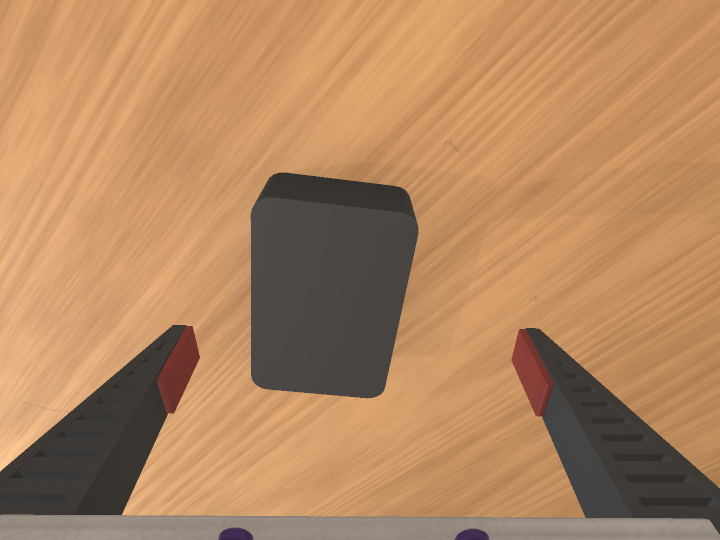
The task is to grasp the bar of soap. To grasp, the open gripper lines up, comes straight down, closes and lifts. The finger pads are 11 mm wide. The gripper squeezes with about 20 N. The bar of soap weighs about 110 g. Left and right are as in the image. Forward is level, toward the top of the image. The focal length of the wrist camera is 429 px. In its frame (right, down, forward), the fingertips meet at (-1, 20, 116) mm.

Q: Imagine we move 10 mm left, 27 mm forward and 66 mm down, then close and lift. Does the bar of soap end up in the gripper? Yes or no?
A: No

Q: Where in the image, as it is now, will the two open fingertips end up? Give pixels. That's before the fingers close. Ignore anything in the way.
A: (213, 169) and (445, 171)

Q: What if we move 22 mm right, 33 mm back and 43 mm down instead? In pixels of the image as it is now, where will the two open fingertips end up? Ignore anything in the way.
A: (304, 335) and (521, 336)

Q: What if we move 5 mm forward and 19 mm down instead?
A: (214, 286) and (498, 289)

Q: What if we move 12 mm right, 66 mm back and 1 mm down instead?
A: (269, 486) and (513, 488)

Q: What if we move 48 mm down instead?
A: (239, 256) and (473, 258)

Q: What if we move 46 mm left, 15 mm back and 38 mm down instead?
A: (112, 304) and (349, 306)

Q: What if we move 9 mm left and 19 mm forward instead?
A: (147, 282) and (493, 285)

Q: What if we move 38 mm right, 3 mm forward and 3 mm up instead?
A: (337, 340) and (666, 343)

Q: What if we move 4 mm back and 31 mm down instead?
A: (228, 291) and (482, 293)
